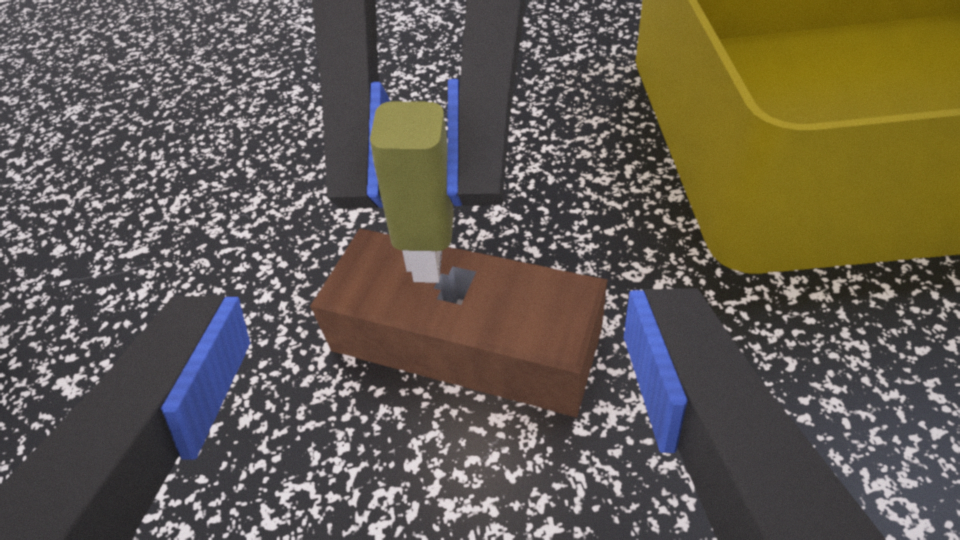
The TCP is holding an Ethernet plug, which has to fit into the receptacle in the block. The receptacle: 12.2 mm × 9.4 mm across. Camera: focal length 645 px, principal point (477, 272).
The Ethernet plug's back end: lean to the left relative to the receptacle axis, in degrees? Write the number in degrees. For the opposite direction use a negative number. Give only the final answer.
-2
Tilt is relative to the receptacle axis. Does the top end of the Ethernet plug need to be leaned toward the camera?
No
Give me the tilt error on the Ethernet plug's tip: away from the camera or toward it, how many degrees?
Away from the camera, 6°
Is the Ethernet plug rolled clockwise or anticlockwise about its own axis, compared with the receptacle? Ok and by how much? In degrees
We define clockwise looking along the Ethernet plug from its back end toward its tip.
Anticlockwise, 16°
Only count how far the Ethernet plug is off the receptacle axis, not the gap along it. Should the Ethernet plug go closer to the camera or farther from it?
Closer
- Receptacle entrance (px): (456, 285)
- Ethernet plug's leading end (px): (428, 264)
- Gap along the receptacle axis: 8.9 mm
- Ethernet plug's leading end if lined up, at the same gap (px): (453, 263)
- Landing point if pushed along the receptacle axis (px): (433, 285)
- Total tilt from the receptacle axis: 6°
